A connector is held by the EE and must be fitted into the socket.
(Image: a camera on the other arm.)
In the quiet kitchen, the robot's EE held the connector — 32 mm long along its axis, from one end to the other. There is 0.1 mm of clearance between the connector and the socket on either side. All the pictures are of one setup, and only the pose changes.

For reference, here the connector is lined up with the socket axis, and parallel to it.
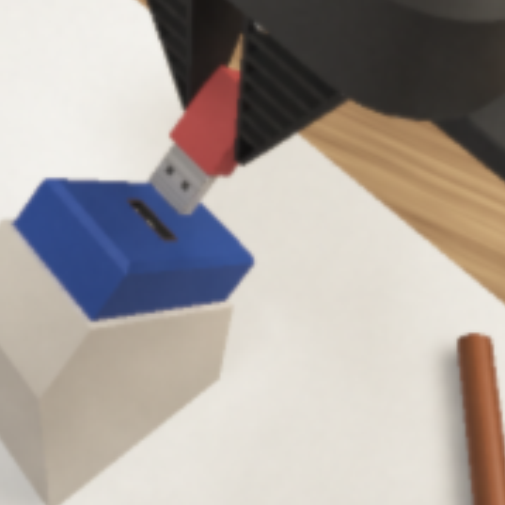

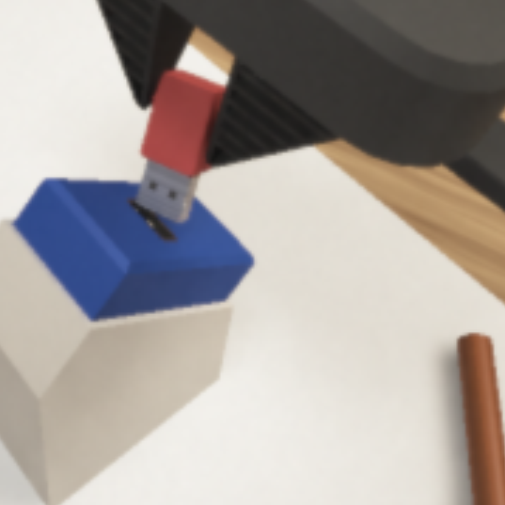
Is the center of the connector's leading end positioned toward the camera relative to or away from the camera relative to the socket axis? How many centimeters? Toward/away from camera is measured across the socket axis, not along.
Away, 0.1 cm
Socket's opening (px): [152, 220]

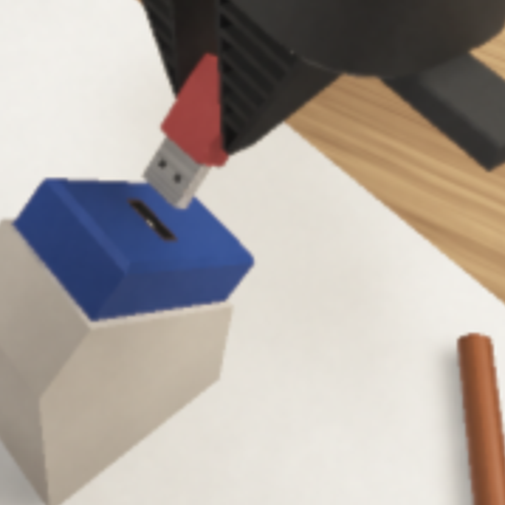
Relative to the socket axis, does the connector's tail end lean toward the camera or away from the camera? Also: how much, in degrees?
Away, 2°
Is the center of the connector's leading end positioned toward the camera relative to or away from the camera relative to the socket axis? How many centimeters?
Toward, 0.3 cm
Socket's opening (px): [152, 220]

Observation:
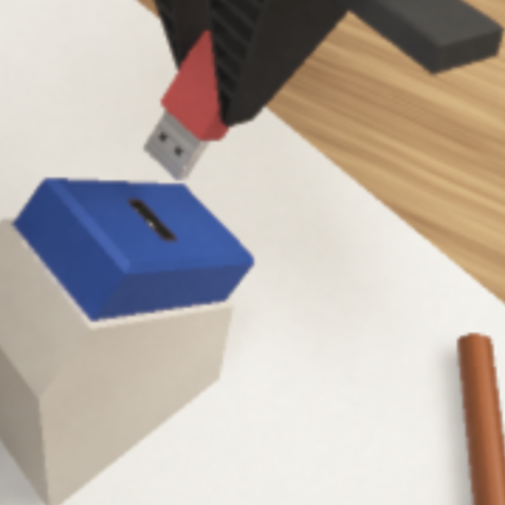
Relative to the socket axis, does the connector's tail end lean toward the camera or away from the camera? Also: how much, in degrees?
Toward, 3°
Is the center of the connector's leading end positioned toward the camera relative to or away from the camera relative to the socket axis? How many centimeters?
Away, 0.4 cm
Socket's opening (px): [152, 220]

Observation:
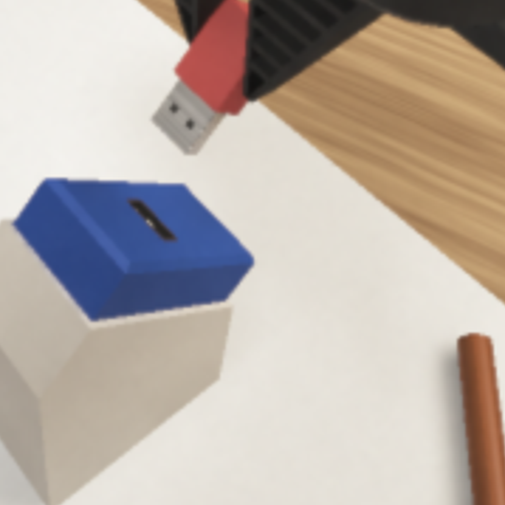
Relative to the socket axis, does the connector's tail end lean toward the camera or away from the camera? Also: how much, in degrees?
0°
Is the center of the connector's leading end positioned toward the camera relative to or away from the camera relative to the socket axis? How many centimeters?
Toward, 1.1 cm
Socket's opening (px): [152, 220]

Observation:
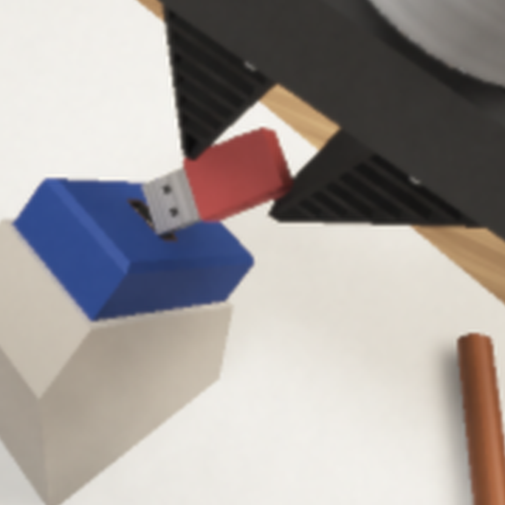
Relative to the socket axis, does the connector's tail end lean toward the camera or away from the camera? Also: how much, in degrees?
Toward, 6°
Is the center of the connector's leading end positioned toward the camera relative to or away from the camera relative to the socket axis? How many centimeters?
Toward, 0.3 cm
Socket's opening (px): [152, 220]

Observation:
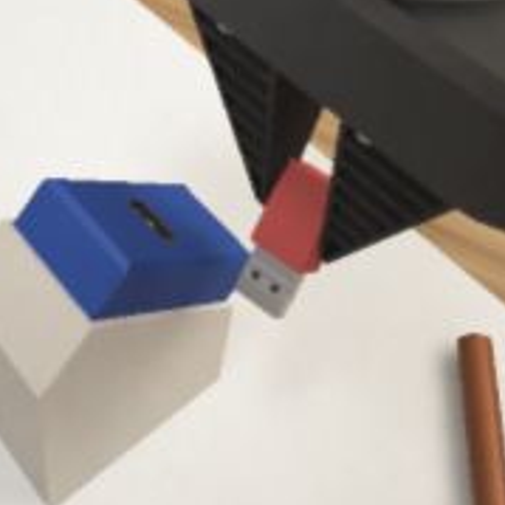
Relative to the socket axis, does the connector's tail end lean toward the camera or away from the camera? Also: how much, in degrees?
Away, 5°
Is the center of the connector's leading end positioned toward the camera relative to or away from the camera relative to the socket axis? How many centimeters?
Toward, 0.3 cm
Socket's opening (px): [152, 220]

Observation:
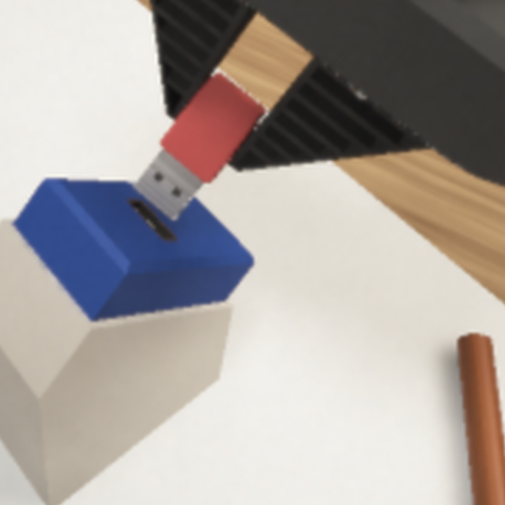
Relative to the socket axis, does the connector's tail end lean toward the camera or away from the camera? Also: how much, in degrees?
Away, 4°
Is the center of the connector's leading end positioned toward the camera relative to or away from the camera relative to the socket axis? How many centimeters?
Toward, 0.2 cm
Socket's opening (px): [152, 220]
